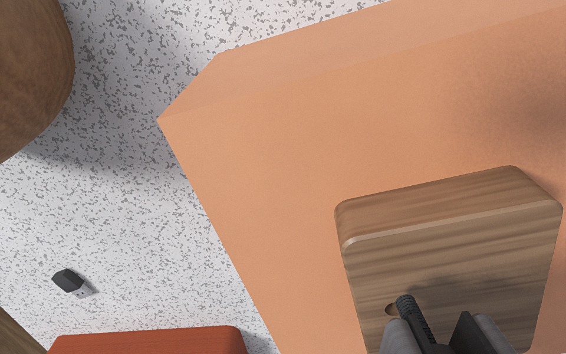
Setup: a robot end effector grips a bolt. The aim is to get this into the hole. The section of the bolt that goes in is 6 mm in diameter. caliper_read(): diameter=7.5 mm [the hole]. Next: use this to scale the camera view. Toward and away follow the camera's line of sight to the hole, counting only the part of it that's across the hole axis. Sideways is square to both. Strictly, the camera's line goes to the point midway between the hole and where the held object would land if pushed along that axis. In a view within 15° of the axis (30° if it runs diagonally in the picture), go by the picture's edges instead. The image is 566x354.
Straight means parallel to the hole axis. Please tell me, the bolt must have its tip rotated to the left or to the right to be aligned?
To the right.

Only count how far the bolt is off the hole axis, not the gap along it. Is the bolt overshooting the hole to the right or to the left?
right

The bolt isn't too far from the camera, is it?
No, it isn't.
